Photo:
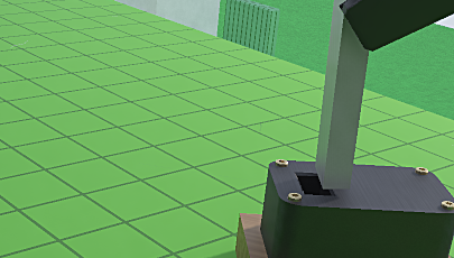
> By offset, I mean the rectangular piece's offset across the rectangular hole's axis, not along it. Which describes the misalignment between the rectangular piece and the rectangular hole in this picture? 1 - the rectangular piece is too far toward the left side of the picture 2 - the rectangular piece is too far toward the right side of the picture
2
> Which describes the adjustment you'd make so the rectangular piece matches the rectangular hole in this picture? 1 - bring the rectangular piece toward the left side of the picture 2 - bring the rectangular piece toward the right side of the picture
1
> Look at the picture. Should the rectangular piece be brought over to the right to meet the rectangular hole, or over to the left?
left
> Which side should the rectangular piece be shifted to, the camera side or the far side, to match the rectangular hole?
The camera side, 1.8 mm.
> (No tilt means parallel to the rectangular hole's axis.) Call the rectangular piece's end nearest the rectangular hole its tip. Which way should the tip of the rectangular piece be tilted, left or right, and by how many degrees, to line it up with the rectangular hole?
Left, 2 degrees
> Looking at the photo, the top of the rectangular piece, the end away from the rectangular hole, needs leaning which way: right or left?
right
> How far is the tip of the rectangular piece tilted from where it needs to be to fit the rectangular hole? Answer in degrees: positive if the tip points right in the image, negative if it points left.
+2°
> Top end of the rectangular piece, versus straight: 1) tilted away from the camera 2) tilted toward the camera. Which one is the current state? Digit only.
2
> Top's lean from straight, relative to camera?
4° toward the camera.
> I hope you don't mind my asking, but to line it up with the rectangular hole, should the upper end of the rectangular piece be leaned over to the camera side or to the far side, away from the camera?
Far side
